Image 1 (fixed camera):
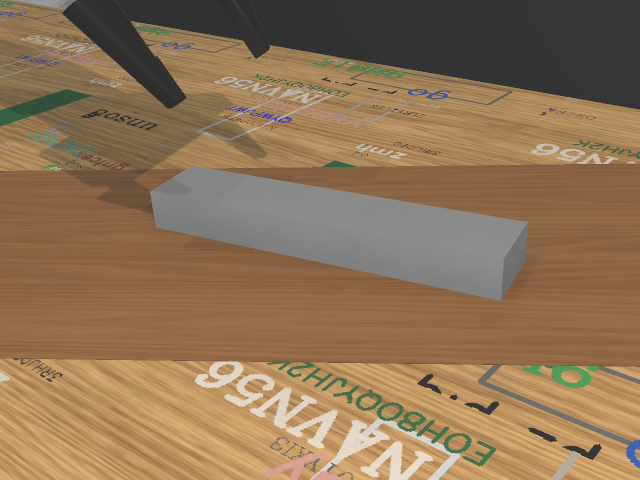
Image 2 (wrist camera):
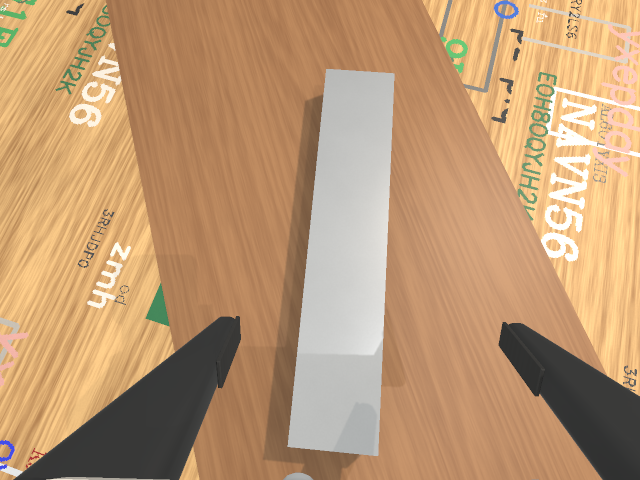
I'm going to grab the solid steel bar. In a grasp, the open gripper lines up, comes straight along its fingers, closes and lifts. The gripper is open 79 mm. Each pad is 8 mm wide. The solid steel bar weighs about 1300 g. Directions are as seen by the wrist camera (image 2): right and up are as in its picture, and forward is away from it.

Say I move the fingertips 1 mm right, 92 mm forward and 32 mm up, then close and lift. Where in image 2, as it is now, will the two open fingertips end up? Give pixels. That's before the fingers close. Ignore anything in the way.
(277, 230) and (423, 232)

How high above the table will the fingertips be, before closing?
8 mm

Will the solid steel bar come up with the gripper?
Yes.
